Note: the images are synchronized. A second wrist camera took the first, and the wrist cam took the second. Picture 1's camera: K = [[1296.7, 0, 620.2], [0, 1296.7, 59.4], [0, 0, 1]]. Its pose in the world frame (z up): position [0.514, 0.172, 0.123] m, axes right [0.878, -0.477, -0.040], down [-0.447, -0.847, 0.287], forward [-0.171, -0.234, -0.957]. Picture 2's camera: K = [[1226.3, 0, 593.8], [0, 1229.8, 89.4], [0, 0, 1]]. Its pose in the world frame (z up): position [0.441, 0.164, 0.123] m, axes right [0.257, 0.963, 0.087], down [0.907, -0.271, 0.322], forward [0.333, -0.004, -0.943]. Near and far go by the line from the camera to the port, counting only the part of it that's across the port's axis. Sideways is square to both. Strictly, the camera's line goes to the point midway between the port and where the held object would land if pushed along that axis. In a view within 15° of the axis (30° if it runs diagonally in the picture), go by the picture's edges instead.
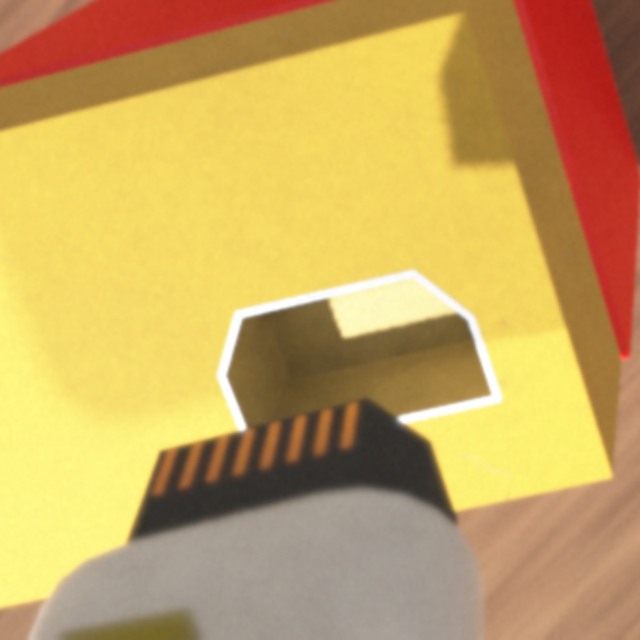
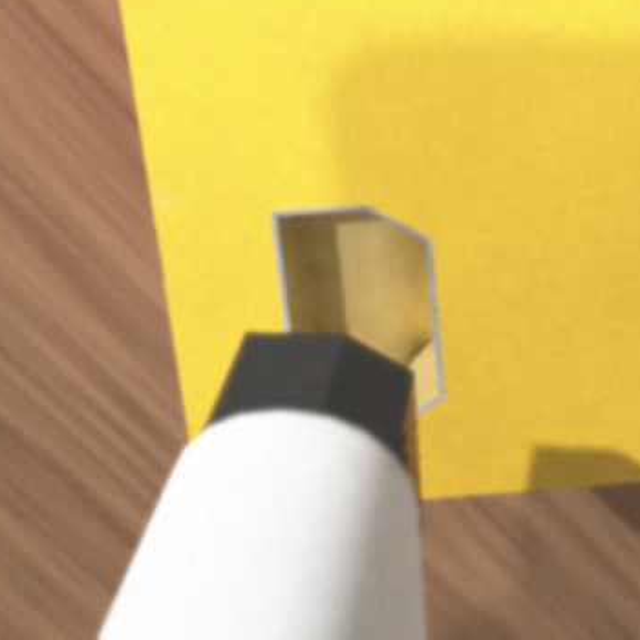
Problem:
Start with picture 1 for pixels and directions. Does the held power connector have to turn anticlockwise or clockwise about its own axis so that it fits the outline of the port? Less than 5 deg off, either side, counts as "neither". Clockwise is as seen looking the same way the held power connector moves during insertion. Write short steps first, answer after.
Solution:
Across its tip, its midline runs from (145, 523) to (435, 450)
Matched to the port, that would run from (147, 528) to (433, 445)
So it's rolled about 2° clockwise
So: neither
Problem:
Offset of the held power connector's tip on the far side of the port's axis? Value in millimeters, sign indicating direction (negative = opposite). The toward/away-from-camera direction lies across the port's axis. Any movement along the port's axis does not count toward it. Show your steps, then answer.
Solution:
Picture 1: tip at (290, 487), port at (350, 360)
Picture 2: tip at (340, 447), port at (361, 325)
Let g be the gap along the axis, d the offset away from picture 1's camera, and s the offset to the right in picture 1
s ≈ 0.0 mm
In picture 1 it looks 7.0 mm out along the axis: 0.54 g + 0.84 d = 7.0
In picture 2 it looks 6.5 mm out along the axis: 0.5 g - 0.39 d + 0.77 s = 6.5
Solving: g = 13.0 mm, d = 0.0 mm
So: 0.0
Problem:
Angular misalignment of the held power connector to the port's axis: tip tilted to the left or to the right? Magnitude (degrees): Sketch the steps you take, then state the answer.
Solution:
Tip at (290, 487)
10 mm back along its center line: (260, 633)
If it were straight, that would be at (227, 622)
The difference has a component of 34.9 px to the right
At about 22.44 px/mm, that's 34.9 / 22.44 = 1.6 mm
Its back end leans asin(1.6 / 10) = 9° that way, so its tip points to the left
So: Left, 9 deg
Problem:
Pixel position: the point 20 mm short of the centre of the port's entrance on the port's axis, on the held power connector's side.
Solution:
(247, 577)
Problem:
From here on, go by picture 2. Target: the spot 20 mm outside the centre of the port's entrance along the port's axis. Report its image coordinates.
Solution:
(324, 531)
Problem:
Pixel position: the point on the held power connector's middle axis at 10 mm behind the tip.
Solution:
(298, 596)
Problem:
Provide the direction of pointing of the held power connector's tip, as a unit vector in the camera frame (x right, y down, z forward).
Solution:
[0.01, -0.44, 0.90]
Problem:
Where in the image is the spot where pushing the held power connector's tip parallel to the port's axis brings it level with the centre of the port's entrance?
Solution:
(362, 325)
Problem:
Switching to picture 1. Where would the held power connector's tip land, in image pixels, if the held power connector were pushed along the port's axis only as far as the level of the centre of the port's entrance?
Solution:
(350, 360)
